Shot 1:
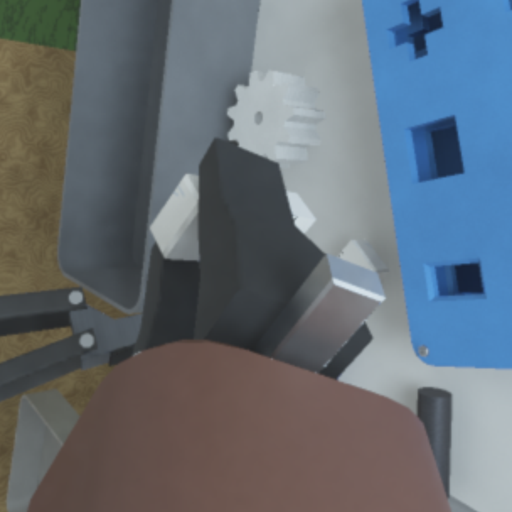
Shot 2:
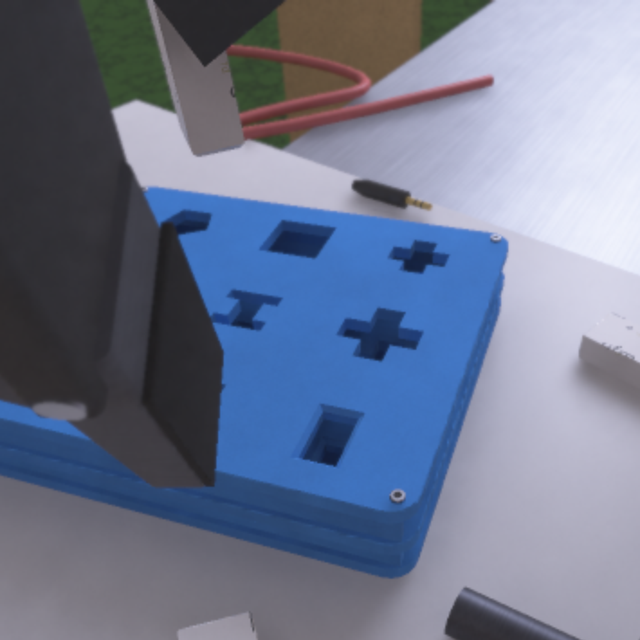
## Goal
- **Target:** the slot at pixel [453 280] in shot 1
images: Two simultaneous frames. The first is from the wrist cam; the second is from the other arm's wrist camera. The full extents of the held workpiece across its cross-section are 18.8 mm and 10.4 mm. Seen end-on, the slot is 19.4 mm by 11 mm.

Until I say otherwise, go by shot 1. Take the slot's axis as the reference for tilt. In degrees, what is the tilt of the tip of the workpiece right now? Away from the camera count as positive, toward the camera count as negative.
+2.9°

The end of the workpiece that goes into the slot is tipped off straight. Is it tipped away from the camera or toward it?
away

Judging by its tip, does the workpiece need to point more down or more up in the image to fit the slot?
up

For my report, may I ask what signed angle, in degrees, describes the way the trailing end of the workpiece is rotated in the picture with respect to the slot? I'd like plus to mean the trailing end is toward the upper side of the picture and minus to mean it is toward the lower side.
+5.7°

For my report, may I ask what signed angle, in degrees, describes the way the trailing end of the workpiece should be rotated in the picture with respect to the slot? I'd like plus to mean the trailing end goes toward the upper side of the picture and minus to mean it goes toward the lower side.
-5.7°

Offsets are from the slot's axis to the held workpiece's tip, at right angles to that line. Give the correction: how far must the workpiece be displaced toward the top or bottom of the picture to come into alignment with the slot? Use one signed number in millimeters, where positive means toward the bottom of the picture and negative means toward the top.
+20.0 mm

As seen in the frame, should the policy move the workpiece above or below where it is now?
Below

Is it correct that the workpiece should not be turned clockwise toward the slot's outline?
No

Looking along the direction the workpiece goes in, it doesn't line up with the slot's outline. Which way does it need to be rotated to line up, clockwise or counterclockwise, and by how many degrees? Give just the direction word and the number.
clockwise 37.4
